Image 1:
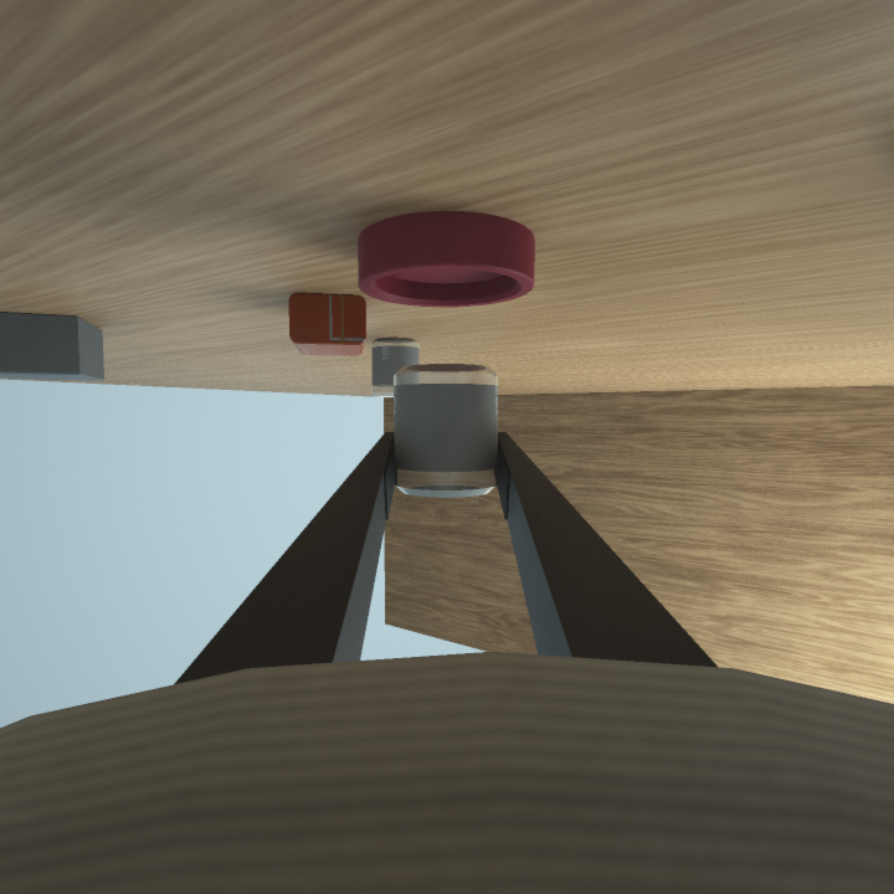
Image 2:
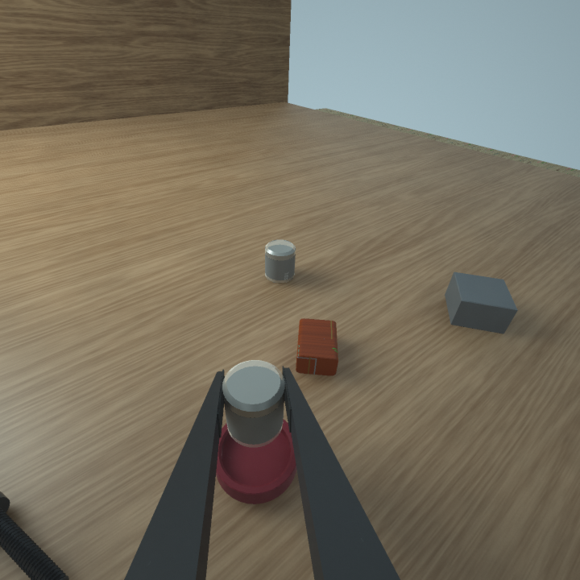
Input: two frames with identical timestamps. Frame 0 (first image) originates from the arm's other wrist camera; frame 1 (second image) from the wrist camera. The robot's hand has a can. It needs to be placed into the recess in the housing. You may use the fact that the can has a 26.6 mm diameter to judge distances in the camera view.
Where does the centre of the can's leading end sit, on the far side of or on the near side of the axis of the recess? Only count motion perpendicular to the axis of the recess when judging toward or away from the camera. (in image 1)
far side
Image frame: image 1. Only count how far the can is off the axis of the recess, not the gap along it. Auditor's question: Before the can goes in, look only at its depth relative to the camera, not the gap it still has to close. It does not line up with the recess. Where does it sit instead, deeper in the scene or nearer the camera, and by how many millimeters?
Deeper in the scene, 2.3 mm
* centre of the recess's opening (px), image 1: (446, 289)
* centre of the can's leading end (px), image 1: (445, 368)
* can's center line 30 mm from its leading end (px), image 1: (445, 484)
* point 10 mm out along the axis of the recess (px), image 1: (446, 330)
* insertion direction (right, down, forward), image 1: [0.00, -1.00, -0.06]
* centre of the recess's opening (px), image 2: (256, 447)
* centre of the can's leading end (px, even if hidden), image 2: (255, 422)
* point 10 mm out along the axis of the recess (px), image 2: (255, 437)
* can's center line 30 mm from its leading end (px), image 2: (253, 383)
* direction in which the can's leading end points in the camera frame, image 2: [-0.03, 0.79, 0.61]
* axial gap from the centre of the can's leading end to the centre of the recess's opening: 19.2 mm
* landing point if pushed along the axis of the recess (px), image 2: (256, 443)
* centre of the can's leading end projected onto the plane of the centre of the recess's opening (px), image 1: (445, 291)
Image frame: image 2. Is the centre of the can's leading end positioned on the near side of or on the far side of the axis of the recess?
far side
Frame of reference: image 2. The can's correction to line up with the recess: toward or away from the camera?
Toward
